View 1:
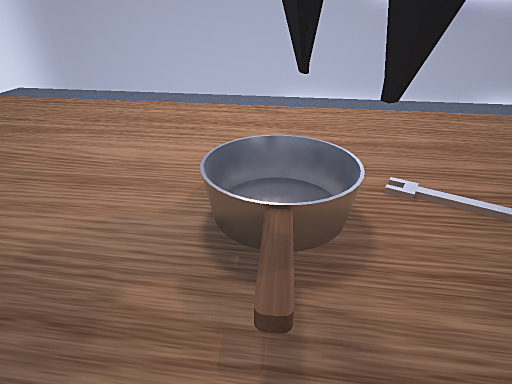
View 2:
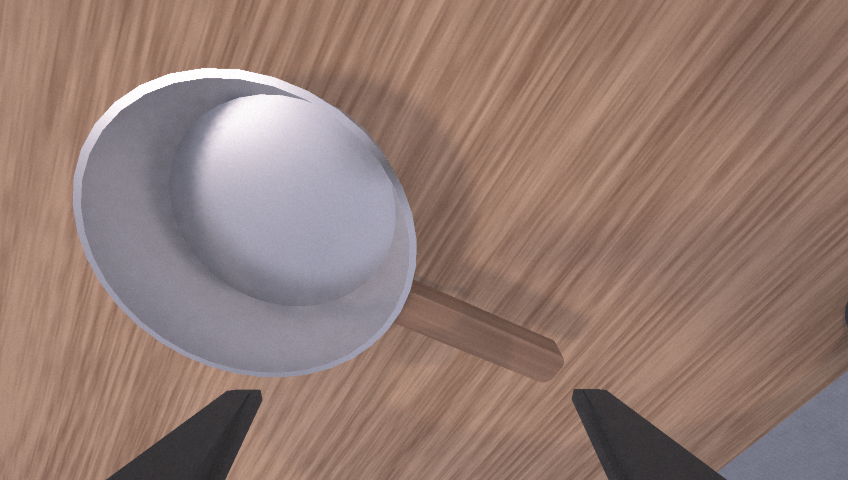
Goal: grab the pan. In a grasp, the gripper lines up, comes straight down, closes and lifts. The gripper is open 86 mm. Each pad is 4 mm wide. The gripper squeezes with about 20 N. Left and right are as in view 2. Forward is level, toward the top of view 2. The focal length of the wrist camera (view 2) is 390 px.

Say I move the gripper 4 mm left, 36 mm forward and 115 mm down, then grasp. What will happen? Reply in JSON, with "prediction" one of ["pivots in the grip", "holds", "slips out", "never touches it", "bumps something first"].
{"prediction": "pivots in the grip"}

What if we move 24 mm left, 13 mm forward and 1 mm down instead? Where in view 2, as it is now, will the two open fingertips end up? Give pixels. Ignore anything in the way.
[162, 355] and [487, 355]

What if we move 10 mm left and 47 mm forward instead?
[182, 237] and [559, 238]

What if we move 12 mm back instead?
[269, 426] and [565, 425]

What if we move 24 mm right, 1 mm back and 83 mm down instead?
[377, 260] and [559, 261]
